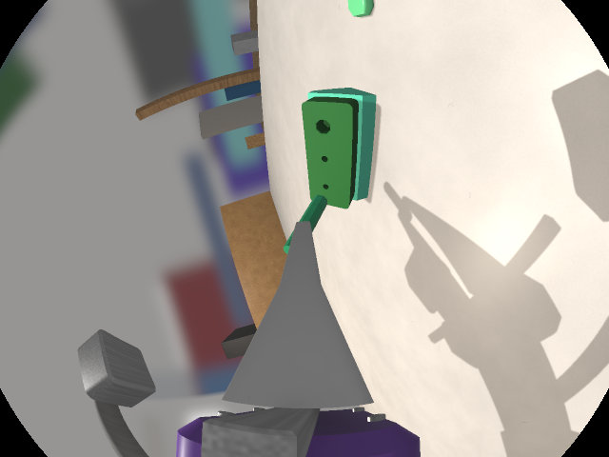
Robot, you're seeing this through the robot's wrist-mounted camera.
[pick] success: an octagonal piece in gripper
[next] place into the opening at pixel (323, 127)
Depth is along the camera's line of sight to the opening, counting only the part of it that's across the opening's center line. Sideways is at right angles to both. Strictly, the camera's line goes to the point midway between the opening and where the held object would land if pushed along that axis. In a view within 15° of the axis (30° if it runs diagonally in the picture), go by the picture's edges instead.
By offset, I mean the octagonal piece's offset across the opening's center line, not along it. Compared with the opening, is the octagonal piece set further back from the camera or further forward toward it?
Further back

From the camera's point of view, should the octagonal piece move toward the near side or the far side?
Toward the near side.

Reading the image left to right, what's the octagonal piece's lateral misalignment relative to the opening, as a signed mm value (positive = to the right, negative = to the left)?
+27 mm

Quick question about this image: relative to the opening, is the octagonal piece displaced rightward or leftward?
It's displaced rightward.
